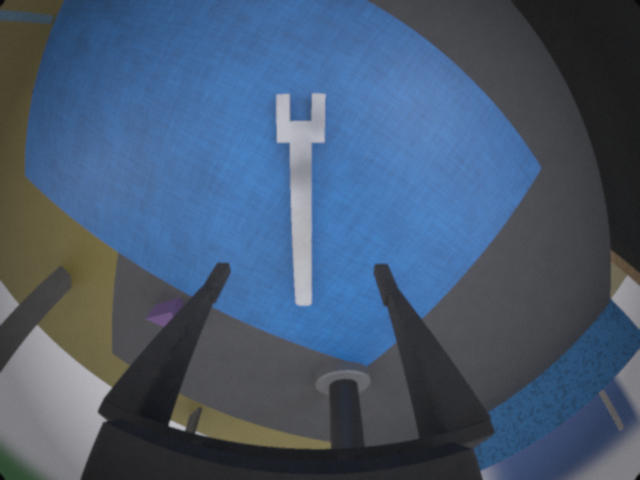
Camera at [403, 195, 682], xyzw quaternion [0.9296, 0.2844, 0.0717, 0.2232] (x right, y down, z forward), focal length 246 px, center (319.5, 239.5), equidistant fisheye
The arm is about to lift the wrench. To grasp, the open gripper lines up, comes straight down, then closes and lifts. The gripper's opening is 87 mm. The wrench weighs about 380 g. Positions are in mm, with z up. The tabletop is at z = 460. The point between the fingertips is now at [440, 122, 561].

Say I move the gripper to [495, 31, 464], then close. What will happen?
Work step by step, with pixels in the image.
Open fingertips: [268, 297] and [342, 298]
Their height above the table: 4 mm
Way in: clear.
The fingers overlap it by 7 mm from their tips.
Width at the pads: 17 mm
Once gripped, the pads press on it head-on.
Weight: about 380 g
Center of mass: [301, 203], 114 mm horizontally from the middle of where it's gripped
That's more twist than the pads can resist.
Answer: It swings in the fingers, since they grip too far from its center of mass.

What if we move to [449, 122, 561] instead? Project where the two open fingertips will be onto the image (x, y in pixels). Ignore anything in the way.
[244, 274] and [385, 275]

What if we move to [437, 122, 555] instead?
[230, 259] and [368, 260]

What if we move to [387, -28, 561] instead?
[139, 341] and [212, 355]

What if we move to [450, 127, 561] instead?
[247, 270] and [390, 270]

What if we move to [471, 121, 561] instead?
[273, 291] and [407, 290]

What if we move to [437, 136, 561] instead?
[236, 249] and [385, 250]

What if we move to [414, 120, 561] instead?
[195, 249] and [337, 251]

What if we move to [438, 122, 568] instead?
[225, 272] and [374, 274]
